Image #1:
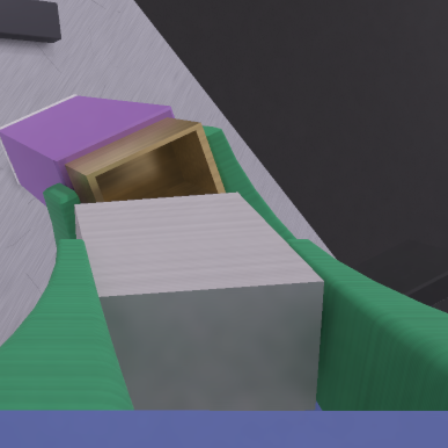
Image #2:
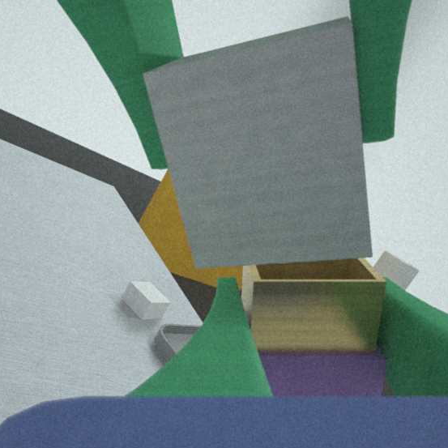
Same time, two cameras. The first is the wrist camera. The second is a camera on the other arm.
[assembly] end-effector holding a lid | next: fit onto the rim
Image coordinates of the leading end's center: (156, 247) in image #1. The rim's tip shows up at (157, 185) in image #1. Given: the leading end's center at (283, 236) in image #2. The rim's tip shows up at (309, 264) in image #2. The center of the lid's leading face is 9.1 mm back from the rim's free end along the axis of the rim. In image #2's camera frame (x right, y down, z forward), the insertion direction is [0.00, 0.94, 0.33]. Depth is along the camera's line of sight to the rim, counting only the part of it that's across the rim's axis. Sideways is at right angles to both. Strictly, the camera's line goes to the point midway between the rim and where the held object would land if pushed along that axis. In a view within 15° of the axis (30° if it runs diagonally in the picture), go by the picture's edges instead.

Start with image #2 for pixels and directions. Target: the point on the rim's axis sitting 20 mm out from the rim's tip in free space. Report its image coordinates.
(318, 169)

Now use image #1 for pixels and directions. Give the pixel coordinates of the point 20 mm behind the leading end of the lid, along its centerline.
(182, 302)

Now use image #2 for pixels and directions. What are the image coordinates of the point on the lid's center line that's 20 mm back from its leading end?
(265, 131)

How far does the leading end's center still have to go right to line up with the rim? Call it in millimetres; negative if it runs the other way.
+5.3

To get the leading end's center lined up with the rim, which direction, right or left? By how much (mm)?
5.3 mm right

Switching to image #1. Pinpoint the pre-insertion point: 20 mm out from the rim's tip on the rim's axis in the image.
(206, 205)

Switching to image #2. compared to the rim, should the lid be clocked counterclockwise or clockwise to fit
counterclockwise

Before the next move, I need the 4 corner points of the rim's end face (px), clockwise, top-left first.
(243, 250), (356, 250), (386, 281), (253, 281)

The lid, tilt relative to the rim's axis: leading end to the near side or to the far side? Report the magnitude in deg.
8 deg to the far side

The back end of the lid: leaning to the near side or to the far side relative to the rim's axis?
Near side

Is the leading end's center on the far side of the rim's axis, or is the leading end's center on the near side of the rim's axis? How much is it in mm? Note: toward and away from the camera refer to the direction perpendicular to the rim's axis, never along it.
9.4 mm to the near side

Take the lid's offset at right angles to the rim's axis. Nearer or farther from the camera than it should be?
nearer

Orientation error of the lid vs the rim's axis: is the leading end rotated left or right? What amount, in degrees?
12 deg right

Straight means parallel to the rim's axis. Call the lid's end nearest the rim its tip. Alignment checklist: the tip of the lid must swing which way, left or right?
left

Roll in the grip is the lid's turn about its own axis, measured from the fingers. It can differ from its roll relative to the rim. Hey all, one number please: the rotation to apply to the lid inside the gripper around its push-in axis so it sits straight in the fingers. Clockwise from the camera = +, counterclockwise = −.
5°

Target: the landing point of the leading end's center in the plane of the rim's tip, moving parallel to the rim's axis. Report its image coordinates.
(280, 281)

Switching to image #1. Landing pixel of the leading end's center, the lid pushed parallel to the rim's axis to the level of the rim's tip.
(137, 235)

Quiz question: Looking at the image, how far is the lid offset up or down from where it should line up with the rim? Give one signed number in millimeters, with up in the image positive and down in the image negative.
-10.7 mm

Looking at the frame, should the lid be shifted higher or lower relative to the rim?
Higher
